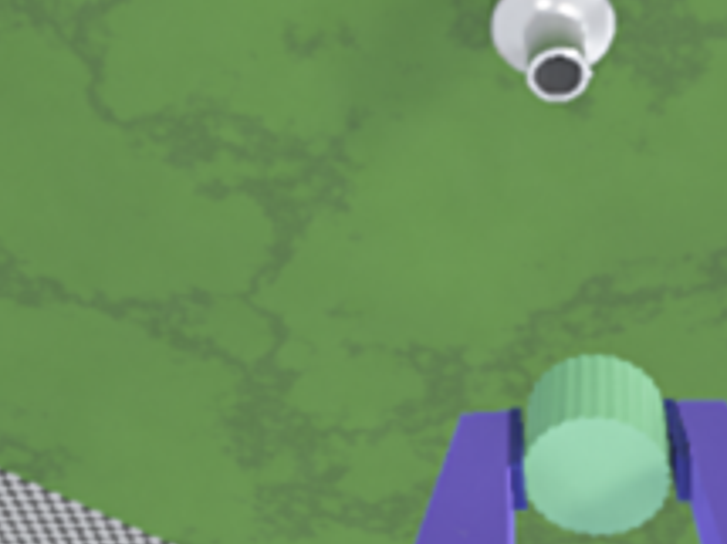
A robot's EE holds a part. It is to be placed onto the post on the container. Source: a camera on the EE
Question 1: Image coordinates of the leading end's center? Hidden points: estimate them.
(595, 411)

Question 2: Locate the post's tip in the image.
(558, 76)

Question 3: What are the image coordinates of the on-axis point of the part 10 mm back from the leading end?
(595, 459)

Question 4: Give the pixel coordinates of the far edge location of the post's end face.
(561, 101)

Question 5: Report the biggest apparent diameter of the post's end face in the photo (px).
62

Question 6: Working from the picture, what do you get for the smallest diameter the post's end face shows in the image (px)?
51

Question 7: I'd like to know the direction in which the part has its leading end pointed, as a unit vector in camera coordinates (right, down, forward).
[0.09, -0.36, 0.93]

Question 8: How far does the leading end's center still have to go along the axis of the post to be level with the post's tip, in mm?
84.2 mm

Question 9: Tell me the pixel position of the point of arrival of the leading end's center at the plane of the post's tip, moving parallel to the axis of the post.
(558, 85)

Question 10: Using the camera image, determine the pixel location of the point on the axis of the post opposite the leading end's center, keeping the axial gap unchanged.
(595, 400)

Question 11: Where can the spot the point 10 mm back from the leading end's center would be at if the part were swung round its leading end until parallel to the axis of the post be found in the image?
(602, 471)

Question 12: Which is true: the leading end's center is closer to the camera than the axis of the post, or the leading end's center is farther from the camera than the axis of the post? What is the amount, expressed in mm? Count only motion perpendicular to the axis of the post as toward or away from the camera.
2.4 mm farther

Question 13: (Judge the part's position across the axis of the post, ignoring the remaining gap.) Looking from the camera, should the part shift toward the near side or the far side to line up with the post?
Near side

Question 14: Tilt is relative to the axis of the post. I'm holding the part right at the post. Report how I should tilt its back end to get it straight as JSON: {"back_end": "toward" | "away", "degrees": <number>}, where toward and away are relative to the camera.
{"back_end": "away", "degrees": 14}

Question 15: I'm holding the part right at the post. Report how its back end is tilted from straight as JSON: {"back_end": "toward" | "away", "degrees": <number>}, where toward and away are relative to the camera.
{"back_end": "toward", "degrees": 14}

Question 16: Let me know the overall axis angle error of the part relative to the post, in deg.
14
